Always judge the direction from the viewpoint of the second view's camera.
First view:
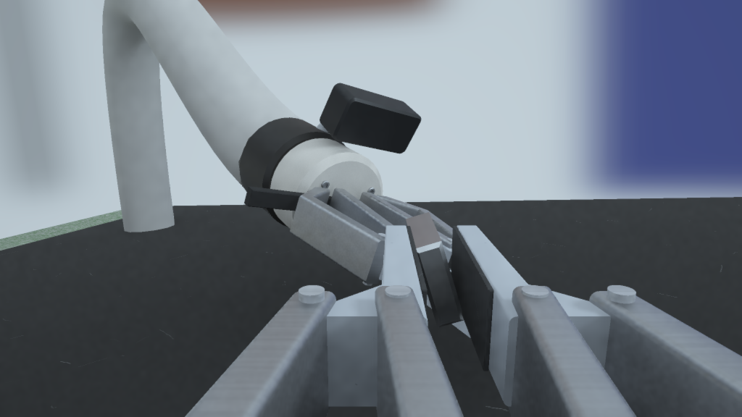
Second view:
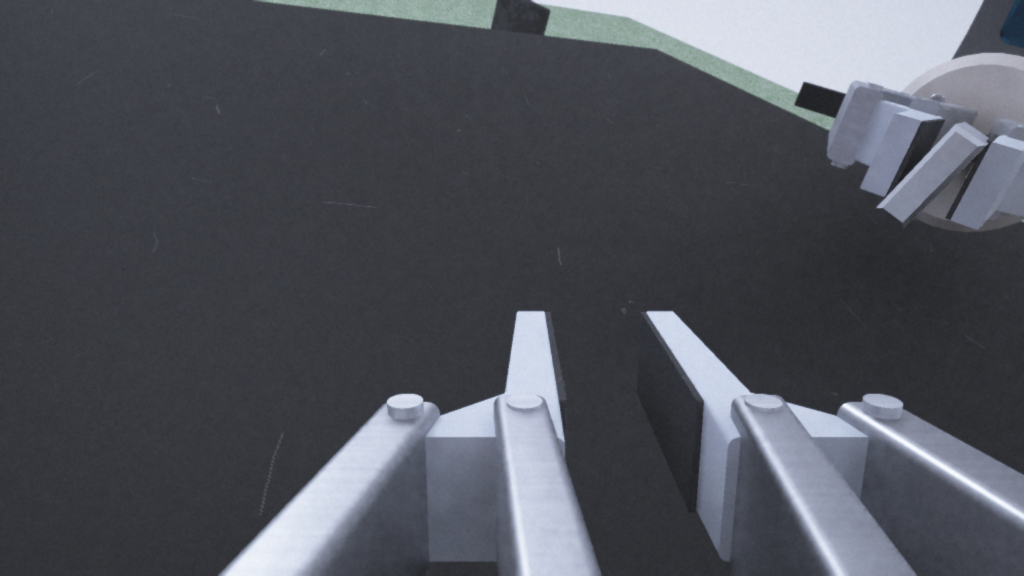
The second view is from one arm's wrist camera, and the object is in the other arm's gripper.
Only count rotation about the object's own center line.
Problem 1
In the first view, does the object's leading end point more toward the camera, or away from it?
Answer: away
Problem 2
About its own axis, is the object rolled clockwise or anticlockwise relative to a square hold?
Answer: clockwise
